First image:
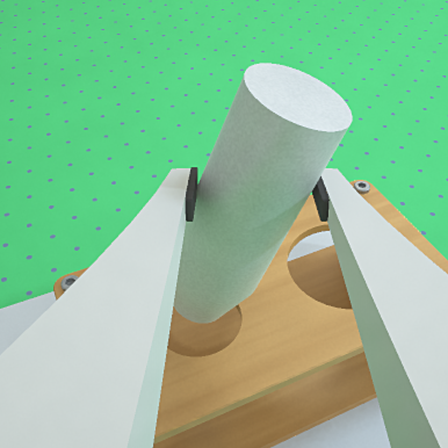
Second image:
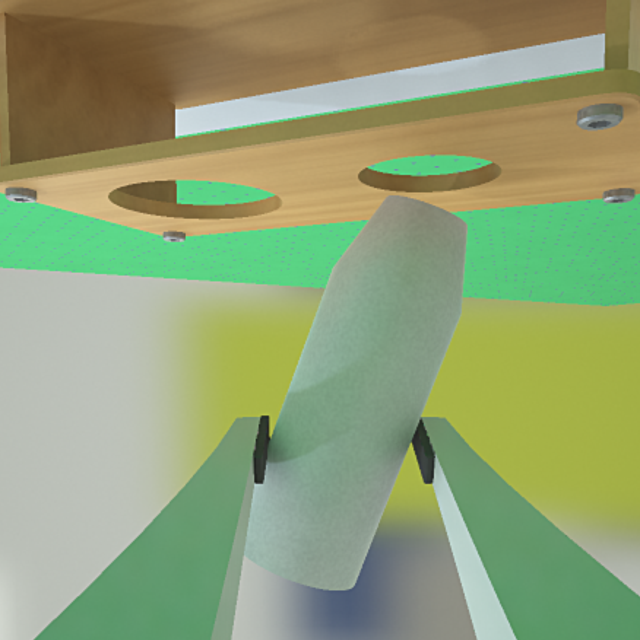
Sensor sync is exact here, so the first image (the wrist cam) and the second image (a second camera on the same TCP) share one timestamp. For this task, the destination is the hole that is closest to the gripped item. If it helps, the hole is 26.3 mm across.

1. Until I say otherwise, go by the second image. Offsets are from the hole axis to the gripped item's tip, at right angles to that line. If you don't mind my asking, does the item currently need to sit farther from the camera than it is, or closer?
closer
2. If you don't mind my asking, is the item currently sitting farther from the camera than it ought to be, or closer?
farther
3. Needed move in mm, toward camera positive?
1.7 mm
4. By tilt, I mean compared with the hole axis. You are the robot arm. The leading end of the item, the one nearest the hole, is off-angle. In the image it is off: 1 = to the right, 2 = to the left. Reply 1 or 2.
1
